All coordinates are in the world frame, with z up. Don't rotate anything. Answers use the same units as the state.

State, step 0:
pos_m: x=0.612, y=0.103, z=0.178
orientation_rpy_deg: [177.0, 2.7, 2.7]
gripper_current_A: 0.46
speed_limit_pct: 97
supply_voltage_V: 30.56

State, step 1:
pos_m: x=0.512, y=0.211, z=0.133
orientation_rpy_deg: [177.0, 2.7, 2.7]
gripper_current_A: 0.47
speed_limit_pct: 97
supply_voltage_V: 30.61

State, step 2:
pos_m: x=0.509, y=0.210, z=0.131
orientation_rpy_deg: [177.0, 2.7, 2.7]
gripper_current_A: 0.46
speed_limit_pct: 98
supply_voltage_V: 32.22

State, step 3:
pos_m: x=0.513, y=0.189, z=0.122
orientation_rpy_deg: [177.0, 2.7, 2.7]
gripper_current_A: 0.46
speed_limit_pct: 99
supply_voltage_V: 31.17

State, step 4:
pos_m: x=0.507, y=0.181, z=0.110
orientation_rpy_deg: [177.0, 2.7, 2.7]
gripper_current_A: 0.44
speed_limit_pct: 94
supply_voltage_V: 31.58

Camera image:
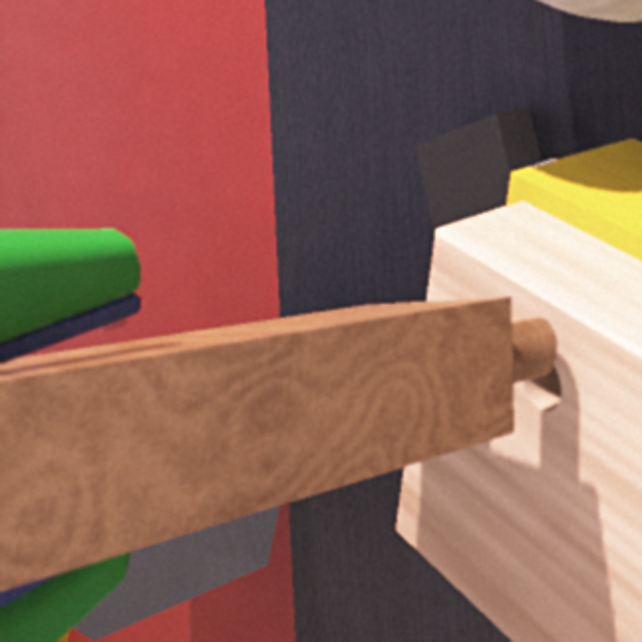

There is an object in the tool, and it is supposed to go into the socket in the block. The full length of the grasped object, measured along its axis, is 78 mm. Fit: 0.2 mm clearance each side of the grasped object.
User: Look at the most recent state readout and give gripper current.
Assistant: 0.44 A
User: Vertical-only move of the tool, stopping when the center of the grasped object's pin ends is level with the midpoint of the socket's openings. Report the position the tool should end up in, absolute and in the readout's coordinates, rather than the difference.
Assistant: x=0.507, y=0.181, z=0.107
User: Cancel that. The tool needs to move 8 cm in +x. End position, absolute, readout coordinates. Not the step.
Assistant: x=0.587, y=0.181, z=0.110
